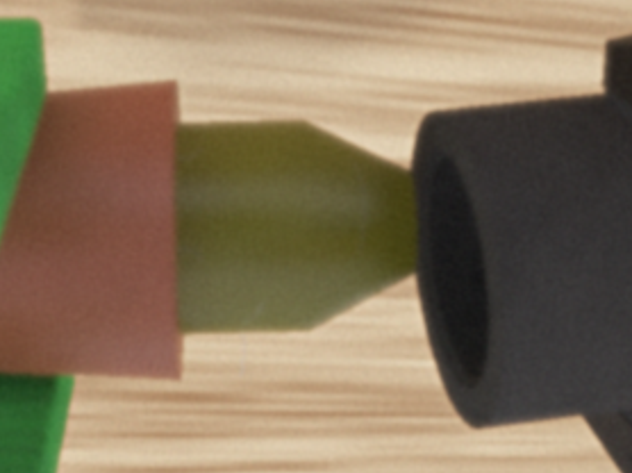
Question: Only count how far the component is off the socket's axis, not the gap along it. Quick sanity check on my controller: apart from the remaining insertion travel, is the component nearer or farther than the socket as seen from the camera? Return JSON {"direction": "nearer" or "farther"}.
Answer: {"direction": "farther"}
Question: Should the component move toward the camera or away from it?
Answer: toward
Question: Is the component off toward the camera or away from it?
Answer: away
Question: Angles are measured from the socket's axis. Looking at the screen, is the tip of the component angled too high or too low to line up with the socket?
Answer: Too low
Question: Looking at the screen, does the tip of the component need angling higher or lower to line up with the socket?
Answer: Higher
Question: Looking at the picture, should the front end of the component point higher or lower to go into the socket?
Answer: higher
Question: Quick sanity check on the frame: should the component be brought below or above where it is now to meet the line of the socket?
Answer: Below
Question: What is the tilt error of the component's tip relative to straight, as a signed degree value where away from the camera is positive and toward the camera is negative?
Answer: -7°
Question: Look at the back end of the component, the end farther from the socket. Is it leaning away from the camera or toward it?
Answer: Away
